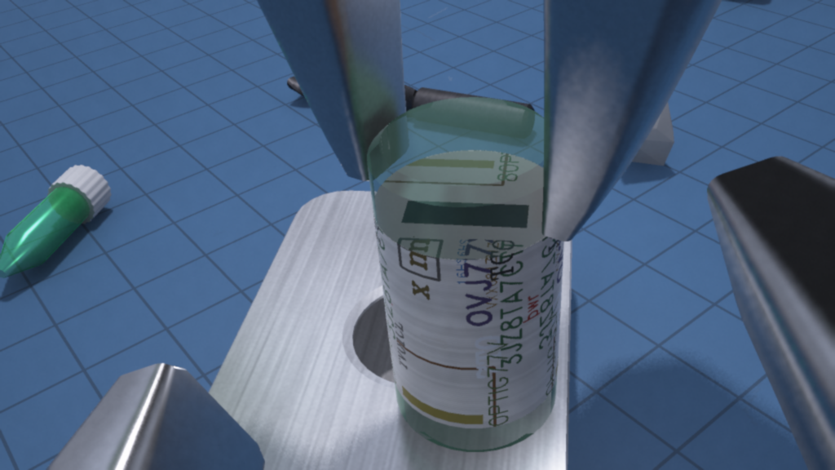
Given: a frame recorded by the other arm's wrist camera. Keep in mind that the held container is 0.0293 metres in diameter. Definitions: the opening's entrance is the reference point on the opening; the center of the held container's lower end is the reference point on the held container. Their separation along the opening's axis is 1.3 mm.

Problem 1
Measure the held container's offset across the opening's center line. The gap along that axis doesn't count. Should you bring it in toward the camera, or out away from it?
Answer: Out away from it
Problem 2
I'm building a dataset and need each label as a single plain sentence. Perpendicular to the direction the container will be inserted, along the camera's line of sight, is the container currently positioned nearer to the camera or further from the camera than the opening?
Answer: It is positioned nearer to the camera.
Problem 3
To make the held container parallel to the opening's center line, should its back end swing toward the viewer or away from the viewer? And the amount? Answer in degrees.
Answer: 0°
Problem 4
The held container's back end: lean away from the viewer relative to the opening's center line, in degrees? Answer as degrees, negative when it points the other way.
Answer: 0
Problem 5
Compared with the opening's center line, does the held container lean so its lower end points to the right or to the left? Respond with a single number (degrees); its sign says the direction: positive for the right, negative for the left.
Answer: 0
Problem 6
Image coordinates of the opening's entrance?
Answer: (426, 328)
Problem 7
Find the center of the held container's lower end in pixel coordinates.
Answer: (475, 394)
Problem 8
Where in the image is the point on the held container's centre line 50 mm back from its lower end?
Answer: (467, 164)
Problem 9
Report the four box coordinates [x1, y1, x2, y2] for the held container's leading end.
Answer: [407, 345, 544, 450]
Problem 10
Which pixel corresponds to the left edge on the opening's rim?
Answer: (352, 332)
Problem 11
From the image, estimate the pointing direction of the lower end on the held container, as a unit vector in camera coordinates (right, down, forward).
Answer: [0.07, 0.80, 0.59]
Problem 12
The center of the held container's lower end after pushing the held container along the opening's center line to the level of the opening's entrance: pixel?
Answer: (475, 399)
